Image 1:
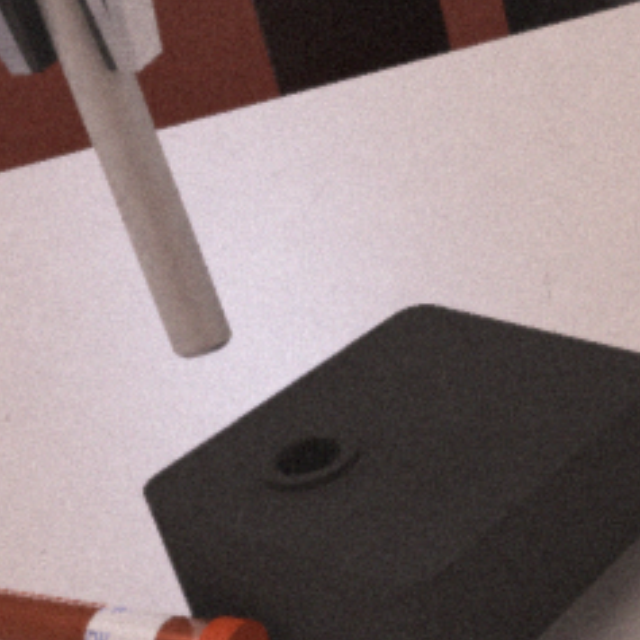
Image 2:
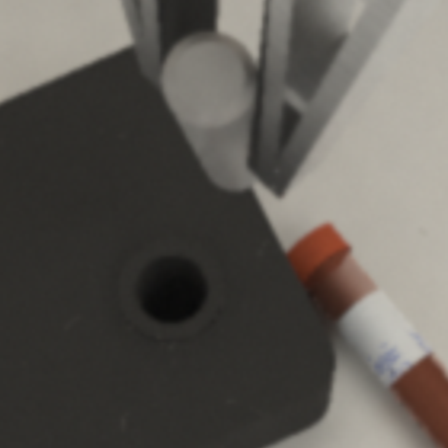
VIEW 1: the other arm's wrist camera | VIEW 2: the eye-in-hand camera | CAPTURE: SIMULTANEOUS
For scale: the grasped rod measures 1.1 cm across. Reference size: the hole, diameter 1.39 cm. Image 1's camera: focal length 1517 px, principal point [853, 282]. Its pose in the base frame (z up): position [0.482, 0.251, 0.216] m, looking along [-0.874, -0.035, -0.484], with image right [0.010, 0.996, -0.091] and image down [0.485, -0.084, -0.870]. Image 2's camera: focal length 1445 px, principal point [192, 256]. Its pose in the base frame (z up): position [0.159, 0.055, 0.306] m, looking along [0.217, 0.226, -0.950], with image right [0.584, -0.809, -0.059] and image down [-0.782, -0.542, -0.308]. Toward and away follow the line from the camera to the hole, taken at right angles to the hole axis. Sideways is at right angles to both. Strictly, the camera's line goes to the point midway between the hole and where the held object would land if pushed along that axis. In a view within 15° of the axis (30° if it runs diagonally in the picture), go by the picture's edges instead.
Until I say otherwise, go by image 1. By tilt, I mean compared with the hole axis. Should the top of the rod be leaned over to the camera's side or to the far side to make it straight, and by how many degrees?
To the camera's side, 15.4 degrees.
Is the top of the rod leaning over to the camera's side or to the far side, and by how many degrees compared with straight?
To the far side, 15.4 degrees.
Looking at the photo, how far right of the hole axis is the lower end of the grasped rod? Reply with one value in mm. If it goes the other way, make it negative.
-12
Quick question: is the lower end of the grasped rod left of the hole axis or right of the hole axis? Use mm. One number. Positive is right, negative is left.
-12
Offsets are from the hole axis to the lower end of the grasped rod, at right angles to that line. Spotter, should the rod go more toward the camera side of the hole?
No
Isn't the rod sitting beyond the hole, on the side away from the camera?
No
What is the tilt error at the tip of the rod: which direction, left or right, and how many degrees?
Right, 1.8°
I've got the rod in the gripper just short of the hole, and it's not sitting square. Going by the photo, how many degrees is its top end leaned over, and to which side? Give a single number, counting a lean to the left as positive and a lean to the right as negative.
1.8°
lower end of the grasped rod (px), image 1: [206, 350]
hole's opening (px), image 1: [308, 454]
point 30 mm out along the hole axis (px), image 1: [270, 336]
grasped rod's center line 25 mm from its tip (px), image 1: [159, 229]
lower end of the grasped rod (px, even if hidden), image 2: [235, 159]
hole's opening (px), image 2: [171, 288]
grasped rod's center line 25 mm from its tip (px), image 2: [230, 142]
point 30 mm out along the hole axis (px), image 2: [158, 239]
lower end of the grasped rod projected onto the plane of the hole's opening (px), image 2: [241, 230]
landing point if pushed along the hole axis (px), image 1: [261, 506]
